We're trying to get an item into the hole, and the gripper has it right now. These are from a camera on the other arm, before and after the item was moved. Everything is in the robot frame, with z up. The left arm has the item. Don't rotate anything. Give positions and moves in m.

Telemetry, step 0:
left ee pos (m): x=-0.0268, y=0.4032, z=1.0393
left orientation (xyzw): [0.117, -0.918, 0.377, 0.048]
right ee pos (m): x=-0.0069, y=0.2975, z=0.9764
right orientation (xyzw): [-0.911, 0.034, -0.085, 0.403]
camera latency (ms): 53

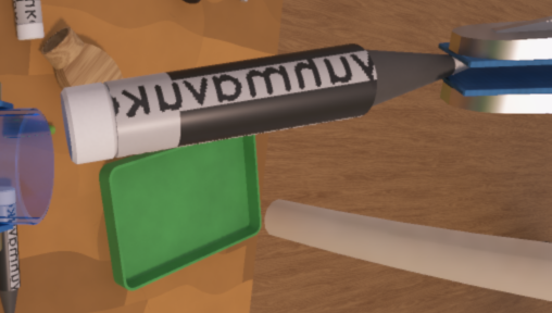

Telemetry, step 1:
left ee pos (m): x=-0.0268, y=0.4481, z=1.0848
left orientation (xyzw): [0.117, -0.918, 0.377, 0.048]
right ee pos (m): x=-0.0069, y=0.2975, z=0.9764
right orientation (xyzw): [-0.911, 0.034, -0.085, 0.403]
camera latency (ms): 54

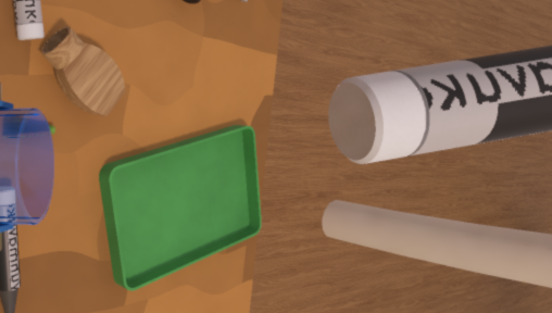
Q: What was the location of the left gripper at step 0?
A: x=-0.0268, y=0.4032, z=1.0393

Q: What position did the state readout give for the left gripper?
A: x=-0.0268, y=0.4481, z=1.0848

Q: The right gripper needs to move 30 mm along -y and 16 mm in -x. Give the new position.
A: x=-0.0229, y=0.2675, z=0.9764
